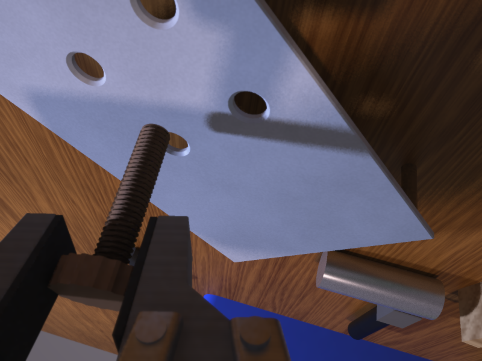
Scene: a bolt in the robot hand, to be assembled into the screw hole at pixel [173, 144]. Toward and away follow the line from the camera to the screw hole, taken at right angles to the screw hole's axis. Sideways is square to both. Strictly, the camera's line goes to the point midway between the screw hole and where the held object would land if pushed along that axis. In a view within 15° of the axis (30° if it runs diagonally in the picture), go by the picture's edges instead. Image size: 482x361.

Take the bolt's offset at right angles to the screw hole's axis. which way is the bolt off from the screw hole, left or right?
left
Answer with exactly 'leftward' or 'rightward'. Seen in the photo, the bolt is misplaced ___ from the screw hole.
leftward
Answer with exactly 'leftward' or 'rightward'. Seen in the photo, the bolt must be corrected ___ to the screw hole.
rightward
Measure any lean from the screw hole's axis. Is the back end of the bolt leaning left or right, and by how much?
Right, 7°
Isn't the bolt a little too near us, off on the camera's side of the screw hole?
Yes
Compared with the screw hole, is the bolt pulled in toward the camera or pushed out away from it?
Pulled in
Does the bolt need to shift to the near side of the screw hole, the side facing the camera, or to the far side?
far
